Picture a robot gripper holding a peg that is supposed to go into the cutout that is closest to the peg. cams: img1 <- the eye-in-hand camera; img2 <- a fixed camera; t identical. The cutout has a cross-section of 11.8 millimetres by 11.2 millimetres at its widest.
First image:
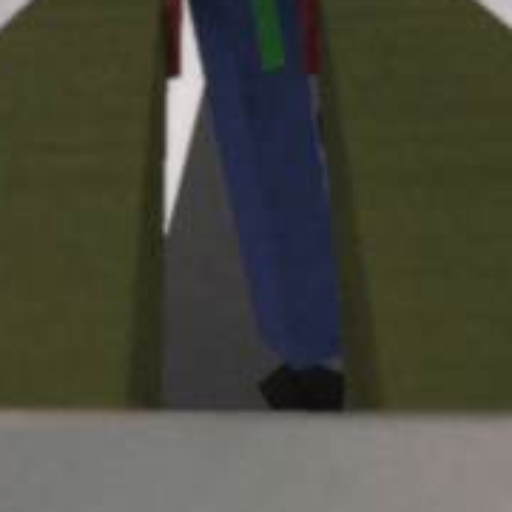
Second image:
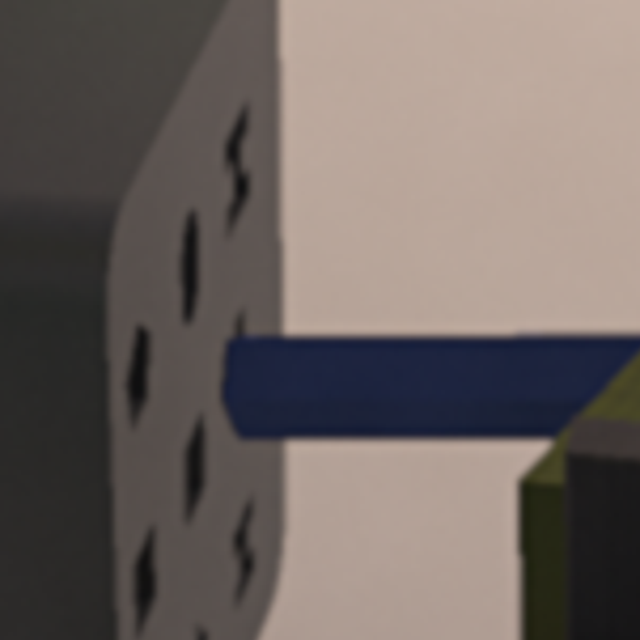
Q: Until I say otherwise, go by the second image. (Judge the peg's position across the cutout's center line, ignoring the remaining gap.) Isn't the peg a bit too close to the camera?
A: No

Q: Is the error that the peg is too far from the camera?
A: Yes

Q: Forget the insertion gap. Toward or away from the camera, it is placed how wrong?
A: Too far away from the camera

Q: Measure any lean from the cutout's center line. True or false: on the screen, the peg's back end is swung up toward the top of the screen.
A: True

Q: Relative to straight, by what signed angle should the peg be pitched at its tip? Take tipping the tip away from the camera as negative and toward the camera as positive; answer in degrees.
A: +5°
